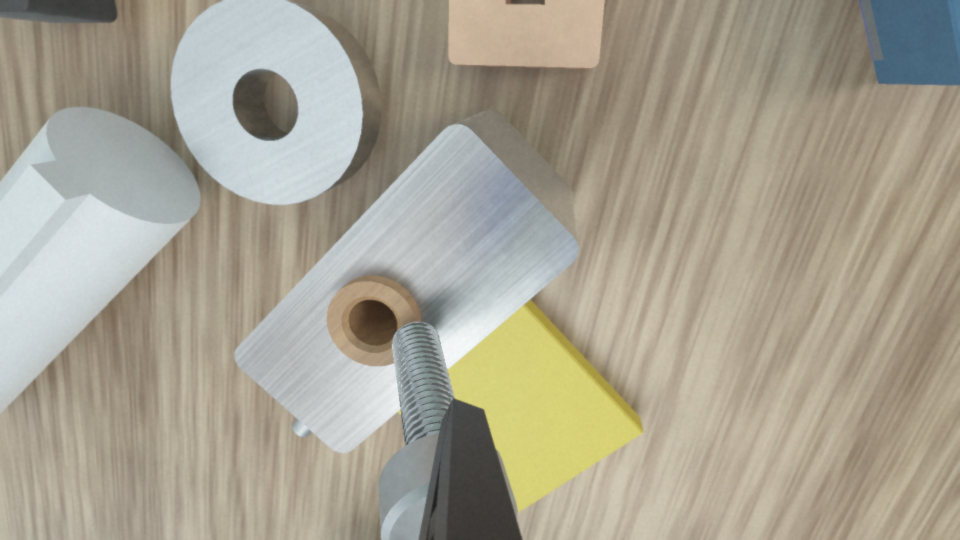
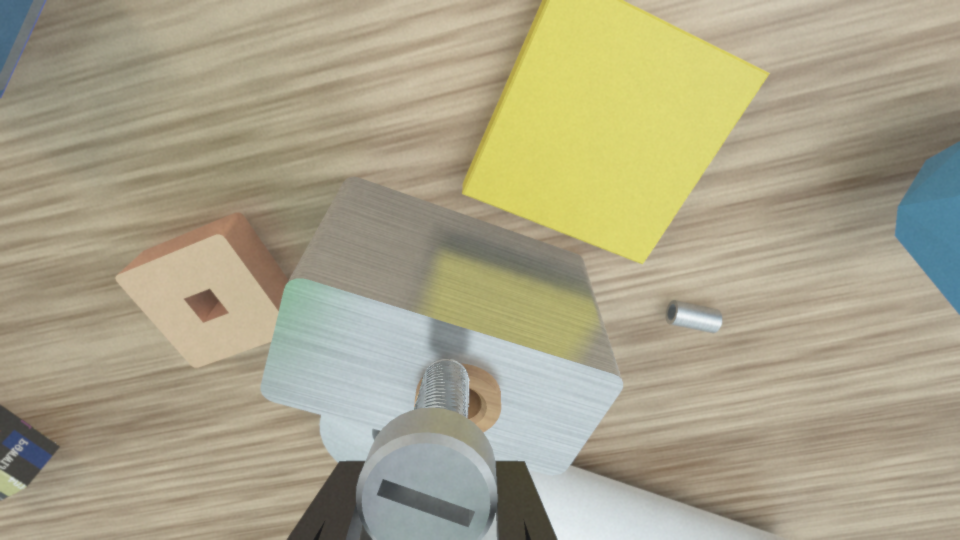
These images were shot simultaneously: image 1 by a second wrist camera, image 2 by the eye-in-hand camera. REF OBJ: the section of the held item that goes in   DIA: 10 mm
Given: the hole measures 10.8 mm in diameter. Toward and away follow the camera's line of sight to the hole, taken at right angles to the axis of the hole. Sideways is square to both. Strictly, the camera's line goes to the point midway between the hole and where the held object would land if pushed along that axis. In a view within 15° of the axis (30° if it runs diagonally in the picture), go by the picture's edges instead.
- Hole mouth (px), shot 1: [371, 325]
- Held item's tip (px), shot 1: [415, 340]
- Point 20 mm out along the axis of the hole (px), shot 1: [335, 372]
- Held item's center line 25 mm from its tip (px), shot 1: [431, 424]
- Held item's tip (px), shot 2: [446, 379]
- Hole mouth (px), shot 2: [457, 407]
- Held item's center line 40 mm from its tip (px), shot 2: [429, 479]
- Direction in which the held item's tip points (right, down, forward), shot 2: [0.00, -0.16, 0.99]
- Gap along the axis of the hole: 1.8 mm
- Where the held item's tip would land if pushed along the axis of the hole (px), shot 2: [446, 373]
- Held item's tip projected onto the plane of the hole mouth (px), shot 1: [417, 336]

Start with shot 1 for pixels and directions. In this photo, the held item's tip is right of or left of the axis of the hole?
Right

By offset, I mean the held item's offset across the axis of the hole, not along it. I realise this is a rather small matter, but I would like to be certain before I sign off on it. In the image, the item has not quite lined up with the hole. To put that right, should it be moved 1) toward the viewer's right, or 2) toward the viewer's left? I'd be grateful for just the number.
2

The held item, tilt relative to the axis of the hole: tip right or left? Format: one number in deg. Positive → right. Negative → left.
-21

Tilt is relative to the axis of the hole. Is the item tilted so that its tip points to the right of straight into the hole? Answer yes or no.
no

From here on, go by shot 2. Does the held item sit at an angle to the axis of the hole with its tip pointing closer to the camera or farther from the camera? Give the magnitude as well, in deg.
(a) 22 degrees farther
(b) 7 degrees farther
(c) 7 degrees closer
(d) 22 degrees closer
a

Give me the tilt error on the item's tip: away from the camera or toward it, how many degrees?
Away from the camera, 22°
